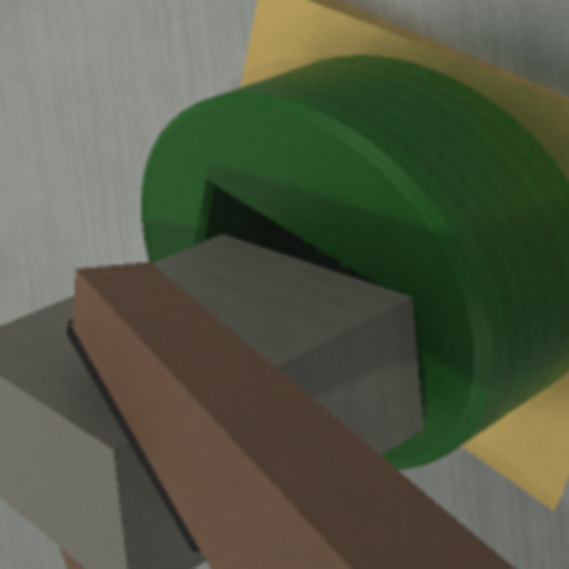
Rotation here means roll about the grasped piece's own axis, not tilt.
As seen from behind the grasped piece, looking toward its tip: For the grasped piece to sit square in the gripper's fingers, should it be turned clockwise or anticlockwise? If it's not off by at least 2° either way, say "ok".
clockwise
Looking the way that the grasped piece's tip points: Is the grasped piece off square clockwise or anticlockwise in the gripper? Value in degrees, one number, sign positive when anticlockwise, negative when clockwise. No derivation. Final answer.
13
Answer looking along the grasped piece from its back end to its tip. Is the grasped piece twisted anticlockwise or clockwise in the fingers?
anticlockwise
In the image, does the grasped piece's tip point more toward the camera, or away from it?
away
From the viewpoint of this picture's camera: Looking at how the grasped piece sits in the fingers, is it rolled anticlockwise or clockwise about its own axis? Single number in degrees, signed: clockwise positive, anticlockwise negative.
-13
